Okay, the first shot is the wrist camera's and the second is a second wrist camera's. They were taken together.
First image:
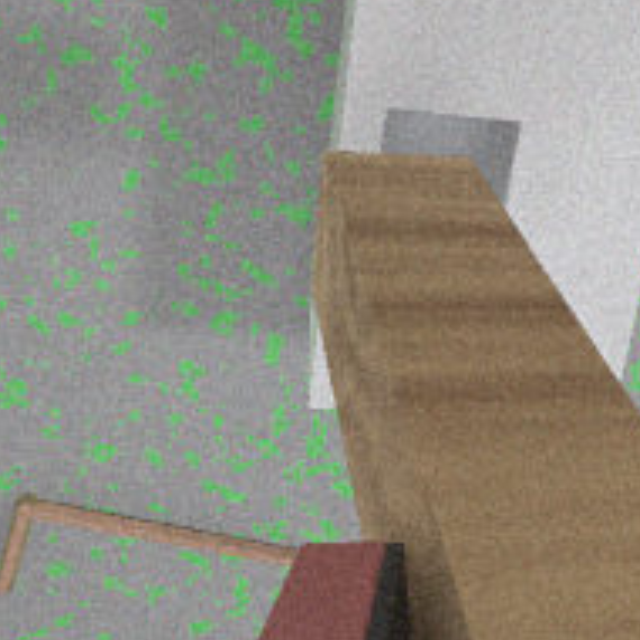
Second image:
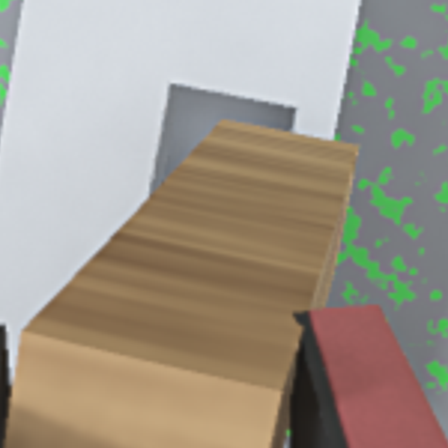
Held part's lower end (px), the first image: (390, 222)
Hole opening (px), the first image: (444, 177)
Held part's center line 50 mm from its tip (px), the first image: (448, 367)
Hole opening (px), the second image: (222, 158)
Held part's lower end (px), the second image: (278, 199)
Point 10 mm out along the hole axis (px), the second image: (218, 168)
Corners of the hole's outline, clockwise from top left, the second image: (170, 83), (298, 108), (272, 232), (147, 207)
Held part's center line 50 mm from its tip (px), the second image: (237, 277)
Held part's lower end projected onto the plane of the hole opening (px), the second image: (281, 173)
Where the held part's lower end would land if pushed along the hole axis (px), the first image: (382, 169)

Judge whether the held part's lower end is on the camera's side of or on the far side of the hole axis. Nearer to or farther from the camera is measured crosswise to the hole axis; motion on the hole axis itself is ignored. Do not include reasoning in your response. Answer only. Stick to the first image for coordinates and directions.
Camera's side

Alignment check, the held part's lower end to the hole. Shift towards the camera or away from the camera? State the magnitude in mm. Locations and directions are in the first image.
Away, 4.6 mm

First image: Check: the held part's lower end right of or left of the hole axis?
Left

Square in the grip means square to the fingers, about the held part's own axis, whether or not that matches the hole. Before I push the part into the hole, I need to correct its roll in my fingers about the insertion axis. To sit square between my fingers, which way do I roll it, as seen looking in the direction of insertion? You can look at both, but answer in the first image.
Counterclockwise

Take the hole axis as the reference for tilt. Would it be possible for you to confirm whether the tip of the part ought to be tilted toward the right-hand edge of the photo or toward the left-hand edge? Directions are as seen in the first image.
It ought to be tilted toward the right-hand edge.

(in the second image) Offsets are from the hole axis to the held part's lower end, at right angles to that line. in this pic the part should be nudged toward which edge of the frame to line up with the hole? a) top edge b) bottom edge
a

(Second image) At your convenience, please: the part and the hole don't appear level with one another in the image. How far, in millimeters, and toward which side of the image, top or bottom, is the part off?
Toward the bottom, 2.8 mm
